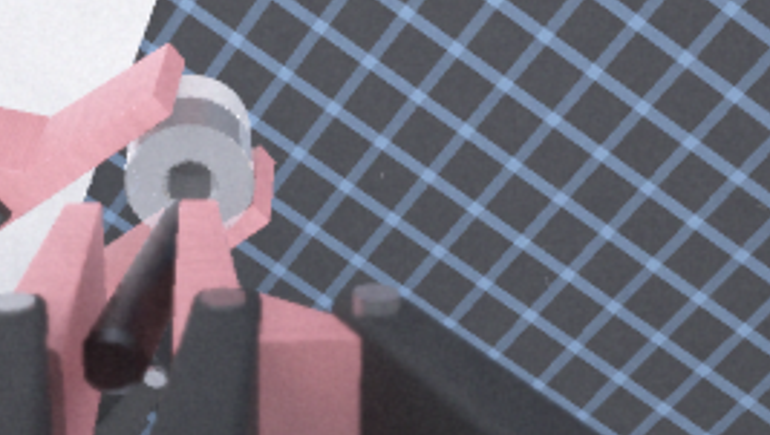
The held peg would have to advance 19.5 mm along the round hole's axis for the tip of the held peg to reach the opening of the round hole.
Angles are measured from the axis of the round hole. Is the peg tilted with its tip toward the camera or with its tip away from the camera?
It's tilted 13.3° with its tip away from the camera.
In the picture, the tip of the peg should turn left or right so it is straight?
left
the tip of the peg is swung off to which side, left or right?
right
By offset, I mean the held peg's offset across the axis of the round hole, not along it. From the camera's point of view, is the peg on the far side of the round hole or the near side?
The near side
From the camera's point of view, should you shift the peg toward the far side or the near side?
The far side
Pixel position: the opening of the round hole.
(189, 185)
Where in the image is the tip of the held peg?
(187, 219)
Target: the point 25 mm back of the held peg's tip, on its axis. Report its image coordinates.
(161, 269)
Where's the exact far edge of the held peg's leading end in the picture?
(186, 237)
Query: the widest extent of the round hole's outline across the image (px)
49 px
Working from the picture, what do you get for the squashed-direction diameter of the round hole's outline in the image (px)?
43 px
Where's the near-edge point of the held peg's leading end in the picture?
(188, 202)
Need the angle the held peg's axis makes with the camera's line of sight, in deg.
18.2 degrees
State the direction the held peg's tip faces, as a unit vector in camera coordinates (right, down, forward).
[0.10, -0.22, 0.97]
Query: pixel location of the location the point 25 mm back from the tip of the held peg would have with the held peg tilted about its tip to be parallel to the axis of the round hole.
(185, 307)
